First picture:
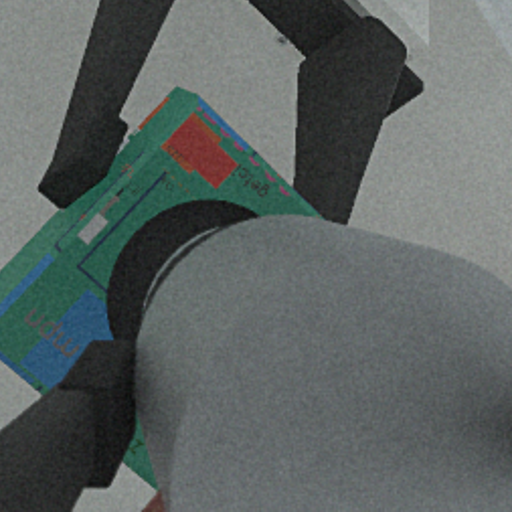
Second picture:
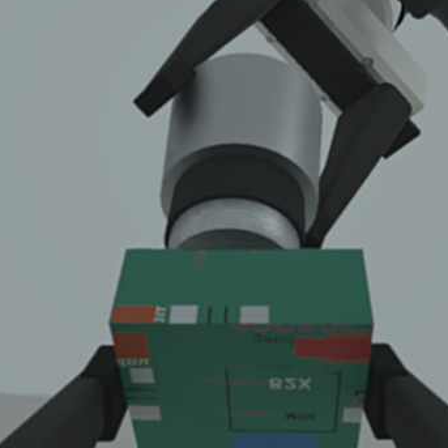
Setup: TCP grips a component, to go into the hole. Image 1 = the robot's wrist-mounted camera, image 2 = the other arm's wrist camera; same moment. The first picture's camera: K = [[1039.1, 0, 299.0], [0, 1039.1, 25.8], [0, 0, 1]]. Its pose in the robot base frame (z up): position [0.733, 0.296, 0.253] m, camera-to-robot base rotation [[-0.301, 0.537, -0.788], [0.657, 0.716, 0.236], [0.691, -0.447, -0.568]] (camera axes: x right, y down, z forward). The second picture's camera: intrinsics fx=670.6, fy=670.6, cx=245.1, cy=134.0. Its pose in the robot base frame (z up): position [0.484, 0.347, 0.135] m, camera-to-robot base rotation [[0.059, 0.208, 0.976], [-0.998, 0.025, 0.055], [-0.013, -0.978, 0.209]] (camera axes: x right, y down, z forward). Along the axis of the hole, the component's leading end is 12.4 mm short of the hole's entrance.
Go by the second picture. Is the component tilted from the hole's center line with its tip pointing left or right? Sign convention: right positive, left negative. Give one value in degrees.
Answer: -1

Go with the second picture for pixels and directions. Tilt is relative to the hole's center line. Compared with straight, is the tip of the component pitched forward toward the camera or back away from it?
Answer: The tip is pitched back away from the camera.

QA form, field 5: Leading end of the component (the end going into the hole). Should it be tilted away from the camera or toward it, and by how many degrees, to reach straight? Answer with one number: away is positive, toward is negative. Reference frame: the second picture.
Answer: -2°

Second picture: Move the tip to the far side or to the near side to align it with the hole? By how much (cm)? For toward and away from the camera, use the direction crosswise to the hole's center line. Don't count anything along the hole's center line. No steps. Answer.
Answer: far side, 0.09 cm

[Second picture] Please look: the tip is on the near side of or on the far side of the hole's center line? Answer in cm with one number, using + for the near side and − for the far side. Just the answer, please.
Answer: 0.09

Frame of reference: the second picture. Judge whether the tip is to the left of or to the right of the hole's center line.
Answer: left

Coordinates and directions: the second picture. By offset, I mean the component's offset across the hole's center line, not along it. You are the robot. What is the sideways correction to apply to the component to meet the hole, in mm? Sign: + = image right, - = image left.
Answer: +2.2 mm
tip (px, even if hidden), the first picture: [236, 320]
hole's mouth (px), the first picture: [203, 295]
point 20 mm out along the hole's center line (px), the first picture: [234, 332]
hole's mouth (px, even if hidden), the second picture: [239, 322]
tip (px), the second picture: [232, 273]
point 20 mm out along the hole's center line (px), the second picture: [242, 251]
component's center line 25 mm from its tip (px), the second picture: [239, 195]
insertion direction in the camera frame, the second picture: [-0.03, 0.59, -0.81]
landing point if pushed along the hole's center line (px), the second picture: [229, 318]
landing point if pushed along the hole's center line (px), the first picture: [216, 298]
